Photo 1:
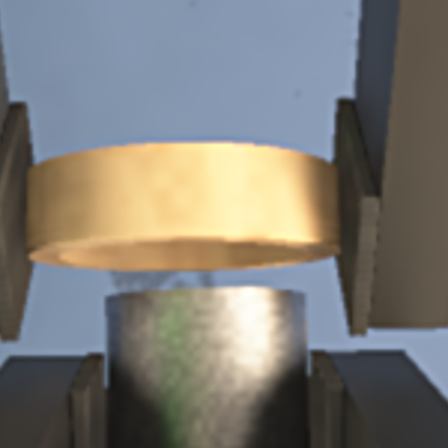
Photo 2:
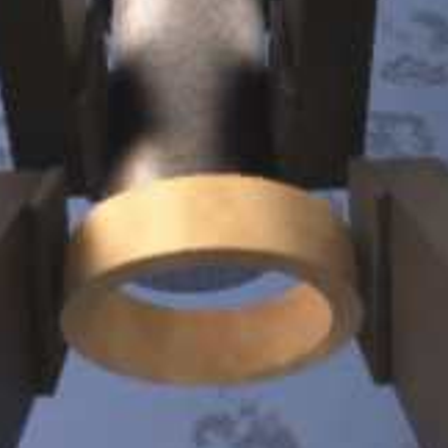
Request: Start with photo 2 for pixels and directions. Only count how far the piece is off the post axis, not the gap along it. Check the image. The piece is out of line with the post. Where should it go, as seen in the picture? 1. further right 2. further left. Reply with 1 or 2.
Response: 2

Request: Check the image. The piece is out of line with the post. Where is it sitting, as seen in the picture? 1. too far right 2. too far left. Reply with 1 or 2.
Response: 1

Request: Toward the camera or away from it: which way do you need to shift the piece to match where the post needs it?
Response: Away
